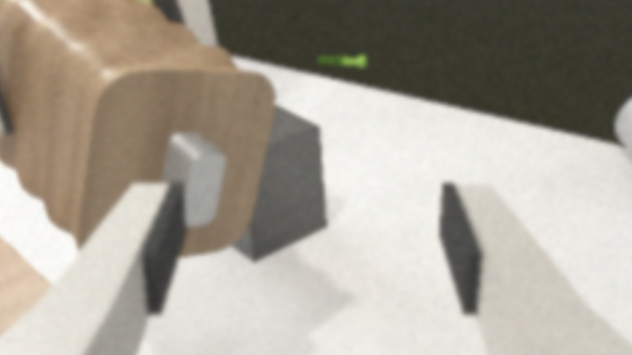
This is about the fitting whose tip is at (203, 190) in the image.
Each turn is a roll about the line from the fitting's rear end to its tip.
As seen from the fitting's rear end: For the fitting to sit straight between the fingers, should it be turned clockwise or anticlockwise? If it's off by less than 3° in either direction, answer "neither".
clockwise
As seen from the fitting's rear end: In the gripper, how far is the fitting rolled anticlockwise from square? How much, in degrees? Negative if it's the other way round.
+17.4
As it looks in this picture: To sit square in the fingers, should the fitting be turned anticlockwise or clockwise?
anticlockwise
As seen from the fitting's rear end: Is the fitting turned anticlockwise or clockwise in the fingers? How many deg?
anticlockwise, 17.4°
